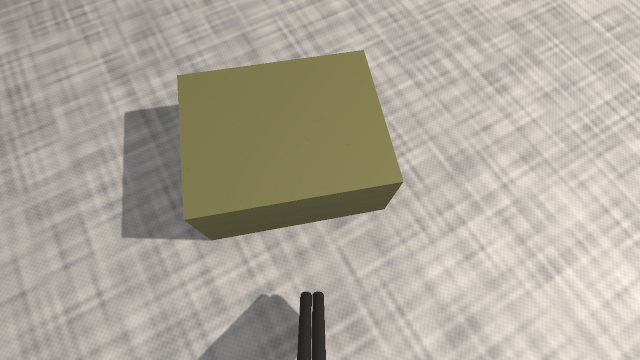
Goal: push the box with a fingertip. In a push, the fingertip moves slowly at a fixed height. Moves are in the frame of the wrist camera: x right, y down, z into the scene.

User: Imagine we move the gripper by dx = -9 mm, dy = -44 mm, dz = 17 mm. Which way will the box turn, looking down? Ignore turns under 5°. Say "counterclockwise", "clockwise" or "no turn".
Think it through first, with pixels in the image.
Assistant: The push goes from (311, 313) to (292, 191).
In the image, it goes mostly up.
The center of mass is at (286, 146). Projected to the push's height, it's at (288, 154).
The push's line passes through the center of mass.
Pushing up, through the center of mass, slides it with almost no turn.
Answer: no turn

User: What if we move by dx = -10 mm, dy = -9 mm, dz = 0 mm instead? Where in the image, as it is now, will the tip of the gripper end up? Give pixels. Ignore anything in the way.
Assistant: (285, 290)
